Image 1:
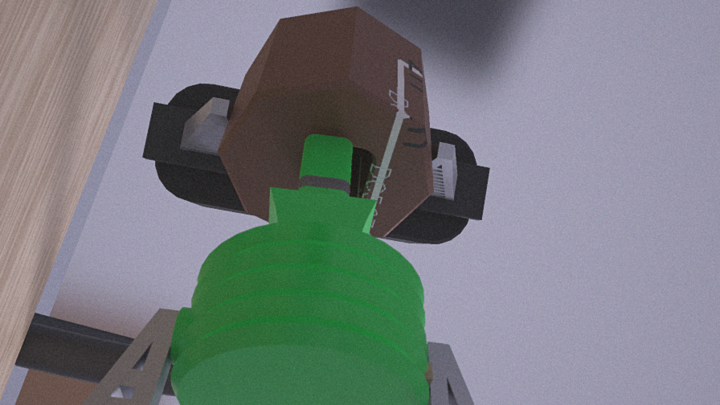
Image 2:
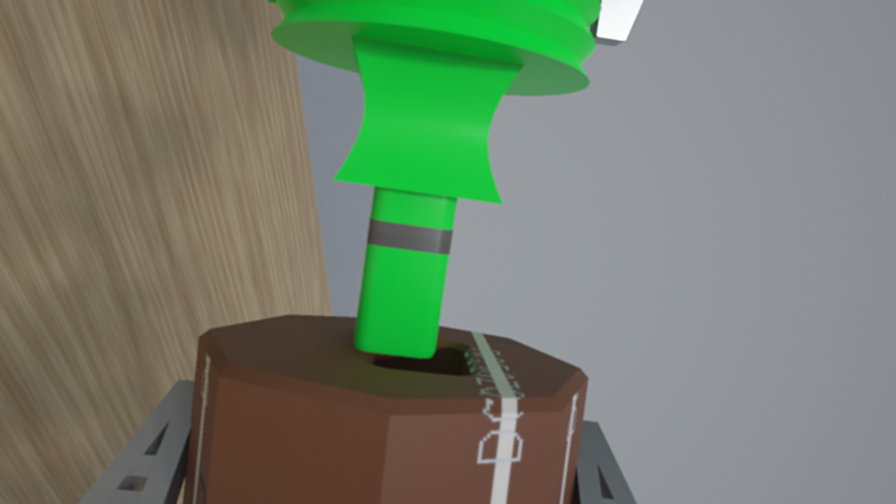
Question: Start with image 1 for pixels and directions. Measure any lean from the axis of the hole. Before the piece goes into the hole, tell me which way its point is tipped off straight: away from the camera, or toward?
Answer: Toward

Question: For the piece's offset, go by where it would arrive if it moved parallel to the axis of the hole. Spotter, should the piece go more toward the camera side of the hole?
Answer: No

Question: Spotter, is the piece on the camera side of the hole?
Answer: Yes

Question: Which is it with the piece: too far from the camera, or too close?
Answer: Too close to the camera, 5.4 mm.

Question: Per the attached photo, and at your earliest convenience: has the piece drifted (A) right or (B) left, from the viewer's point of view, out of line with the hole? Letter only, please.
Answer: B

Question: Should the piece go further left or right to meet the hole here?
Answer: right

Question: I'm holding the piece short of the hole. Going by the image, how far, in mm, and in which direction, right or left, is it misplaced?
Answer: 4.2 mm, left

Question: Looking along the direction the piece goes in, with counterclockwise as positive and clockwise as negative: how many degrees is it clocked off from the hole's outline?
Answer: 3°

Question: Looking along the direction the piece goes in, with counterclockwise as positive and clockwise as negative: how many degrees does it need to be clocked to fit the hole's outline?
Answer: -3°

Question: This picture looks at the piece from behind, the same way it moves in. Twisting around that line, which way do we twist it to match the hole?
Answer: Clockwise.
